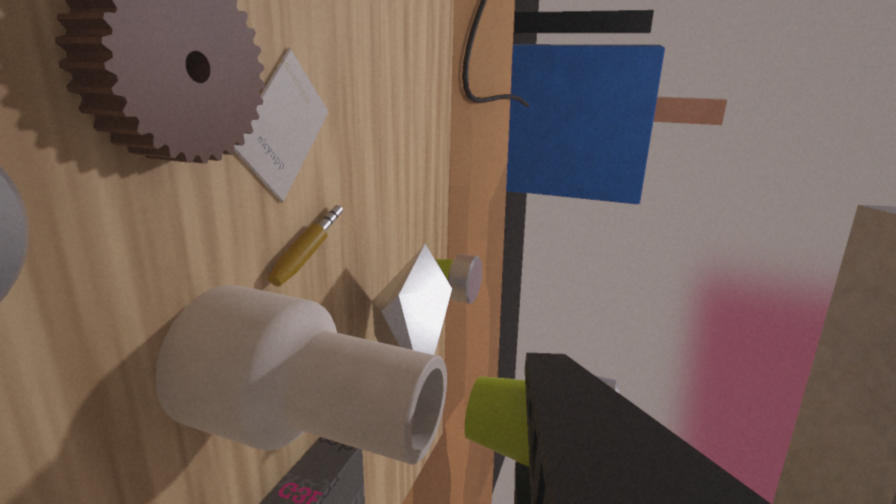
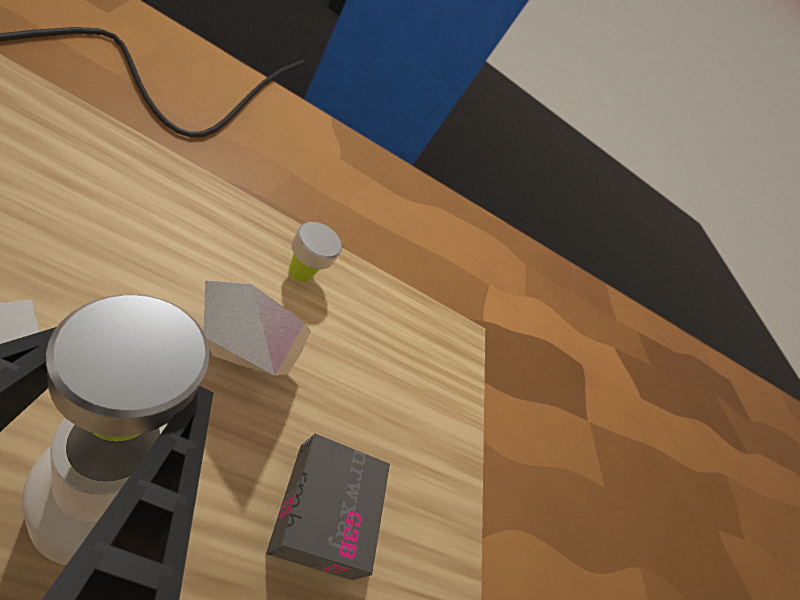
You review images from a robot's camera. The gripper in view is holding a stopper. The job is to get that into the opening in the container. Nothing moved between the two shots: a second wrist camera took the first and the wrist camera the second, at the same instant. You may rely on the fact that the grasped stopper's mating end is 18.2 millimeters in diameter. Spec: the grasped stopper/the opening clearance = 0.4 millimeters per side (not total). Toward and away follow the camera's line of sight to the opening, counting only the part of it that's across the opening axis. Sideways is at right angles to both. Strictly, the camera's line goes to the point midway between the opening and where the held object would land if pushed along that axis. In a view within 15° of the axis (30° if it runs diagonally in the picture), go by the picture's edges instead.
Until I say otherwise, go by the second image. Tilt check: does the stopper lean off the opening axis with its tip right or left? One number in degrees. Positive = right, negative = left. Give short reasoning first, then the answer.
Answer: Tip at [122, 410]
30 mm back along its center line: [135, 349]
If it were straight, that would be at [136, 349]
The difference has a component of 0.7 px left
At about 6.31 px/mm, that's 0.7 / 6.31 = 0.1 mm
Its rear end leans asin(0.1 / 30) = 0° that way
=> 0
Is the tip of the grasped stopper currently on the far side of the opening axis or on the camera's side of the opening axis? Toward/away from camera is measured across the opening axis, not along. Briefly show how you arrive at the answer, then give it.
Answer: The second image: tip at [122, 410], opening at [115, 440]
The first image: tip at [474, 407], opening at [428, 409]
Let g be the gap along the axis, d the offset away from the second image's camera, and s the offset to the right in the second image
s ≈ -0.1 mm
In the second image it looks 6.4 mm out along the axis: 0.32 g + 0.95 d = 6.4
In the first image it looks 10.1 mm out along the axis: 0.95 g + 0.16 d + 0.26 s = 10.1
Solving: g = 10.1 mm, d = 3.3 mm
=> Far side
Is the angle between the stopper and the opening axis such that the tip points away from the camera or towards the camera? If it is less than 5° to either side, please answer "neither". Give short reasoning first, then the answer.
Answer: If it were straight, the stopper would be seen about 22° from end-on
It's seen about 21° from end-on
Its rear end leans 22 - 21 = 1° towards the camera, so its tip points away from the camera
=> neither
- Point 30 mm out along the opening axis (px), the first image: [559, 443]
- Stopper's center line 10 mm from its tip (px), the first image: [516, 418]
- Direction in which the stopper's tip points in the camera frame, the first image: [-0.94, -0.14, 0.32]
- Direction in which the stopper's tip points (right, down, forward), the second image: [-0.51, 0.54, 0.66]
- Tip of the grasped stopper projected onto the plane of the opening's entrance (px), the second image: [118, 426]
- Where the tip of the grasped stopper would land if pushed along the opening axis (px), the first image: [434, 396]
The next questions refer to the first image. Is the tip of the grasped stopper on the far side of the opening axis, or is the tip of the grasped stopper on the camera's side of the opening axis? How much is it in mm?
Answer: Far side, 1.7 mm
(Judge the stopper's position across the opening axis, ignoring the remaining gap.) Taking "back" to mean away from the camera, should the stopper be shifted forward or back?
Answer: forward
